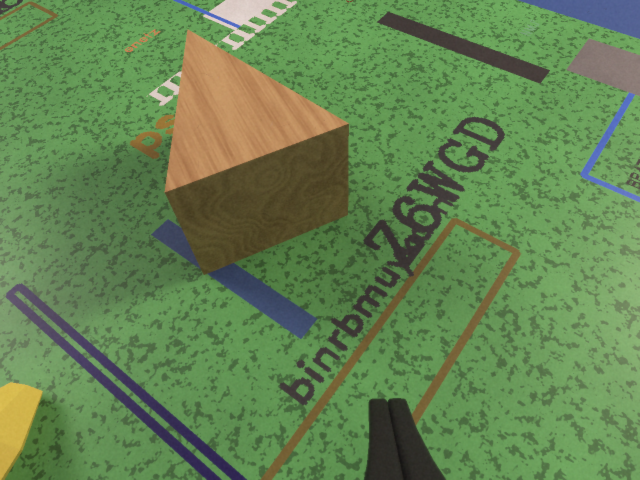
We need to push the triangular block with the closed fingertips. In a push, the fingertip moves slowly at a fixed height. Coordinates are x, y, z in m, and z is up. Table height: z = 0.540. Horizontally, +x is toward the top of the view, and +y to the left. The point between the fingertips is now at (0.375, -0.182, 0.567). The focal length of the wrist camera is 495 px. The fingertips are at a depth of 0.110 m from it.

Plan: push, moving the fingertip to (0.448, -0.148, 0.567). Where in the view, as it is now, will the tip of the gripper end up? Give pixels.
(256, 167)

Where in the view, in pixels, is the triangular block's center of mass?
(244, 158)

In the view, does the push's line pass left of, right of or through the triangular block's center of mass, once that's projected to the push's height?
Through it

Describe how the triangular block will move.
It slides along with almost no turn.
